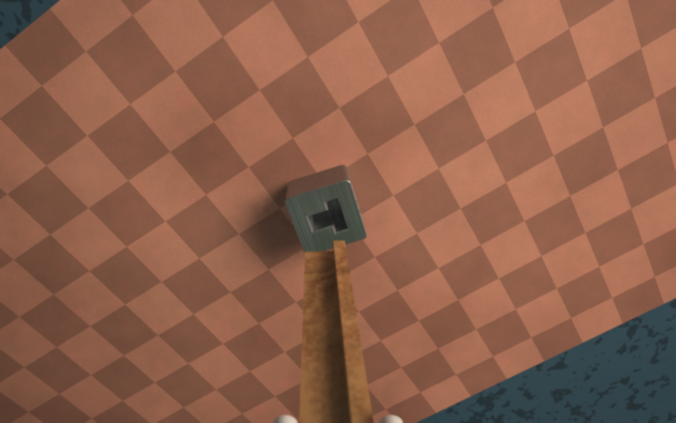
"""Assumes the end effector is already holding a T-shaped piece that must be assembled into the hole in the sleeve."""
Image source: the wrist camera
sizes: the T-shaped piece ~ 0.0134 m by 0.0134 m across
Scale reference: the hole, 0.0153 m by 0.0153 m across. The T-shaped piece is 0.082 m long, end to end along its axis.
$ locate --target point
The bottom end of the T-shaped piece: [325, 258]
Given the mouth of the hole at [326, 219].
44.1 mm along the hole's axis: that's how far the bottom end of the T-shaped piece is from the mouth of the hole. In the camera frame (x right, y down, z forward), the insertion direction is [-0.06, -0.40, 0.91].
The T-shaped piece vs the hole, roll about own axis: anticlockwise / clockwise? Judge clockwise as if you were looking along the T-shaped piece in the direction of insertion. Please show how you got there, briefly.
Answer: Across its tip, its midline runs from [305, 259] to [344, 258]
Matched to the hole, that would run from [306, 264] to [343, 253]
So it's rolled about 17° clockwise
So: clockwise
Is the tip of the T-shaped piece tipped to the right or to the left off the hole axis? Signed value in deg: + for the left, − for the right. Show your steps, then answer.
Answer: Tip at [325, 258]
50 mm back along its center line: [331, 370]
If it were straight, that would be at [331, 370]
The difference has a component of 0.0 px to the left
At about 4.43 px/mm, that's 0.0 / 4.43 = 0.0 mm
Its rear end leans asin(0.0 / 50) = 0° that way
So: 0
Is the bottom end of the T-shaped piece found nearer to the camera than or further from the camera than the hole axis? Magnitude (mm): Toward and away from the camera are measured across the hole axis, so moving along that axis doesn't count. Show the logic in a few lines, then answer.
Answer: Tip at [325, 258], hole at [326, 219]
Gap along the axis ≈ 44.1 mm
Pushed straight in, it lands at [322, 207]
Its miss has a component of 12.1 px nearer to the camera
Scale that way ≈ 2.07 px/mm
Offset = 12.1 / 2.07 = 5.8 mm
So: 5.8 mm nearer
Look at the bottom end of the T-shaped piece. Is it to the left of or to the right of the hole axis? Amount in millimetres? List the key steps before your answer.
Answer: Tip at [325, 258], hole at [326, 219]
Gap along the axis ≈ 44.1 mm
Pushed straight in, it lands at [322, 207]
Its miss has a component of 3.8 px to the left
Scale that way ≈ 2.26 px/mm
Offset = 3.8 / 2.26 = 1.7 mm
So: 1.7 mm left
